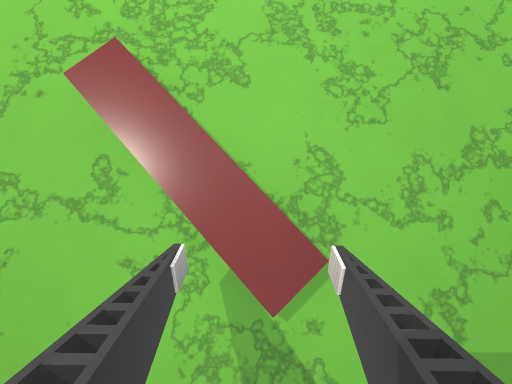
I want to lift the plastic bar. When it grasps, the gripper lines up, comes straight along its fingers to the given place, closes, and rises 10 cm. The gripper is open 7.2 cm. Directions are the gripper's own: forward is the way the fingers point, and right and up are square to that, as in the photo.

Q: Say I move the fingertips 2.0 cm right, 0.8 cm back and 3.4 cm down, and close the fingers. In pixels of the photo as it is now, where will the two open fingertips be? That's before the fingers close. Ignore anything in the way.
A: (226, 319) and (363, 321)

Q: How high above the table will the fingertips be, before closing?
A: 1.8 cm

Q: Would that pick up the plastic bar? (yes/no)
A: no

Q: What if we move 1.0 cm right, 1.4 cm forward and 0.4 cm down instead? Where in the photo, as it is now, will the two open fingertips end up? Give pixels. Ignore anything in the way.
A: (212, 246) and (339, 248)

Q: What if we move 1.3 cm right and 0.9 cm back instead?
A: (209, 269) and (363, 271)

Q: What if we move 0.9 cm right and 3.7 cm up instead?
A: (198, 188) and (360, 189)

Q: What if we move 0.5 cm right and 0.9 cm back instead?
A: (191, 268) and (344, 270)
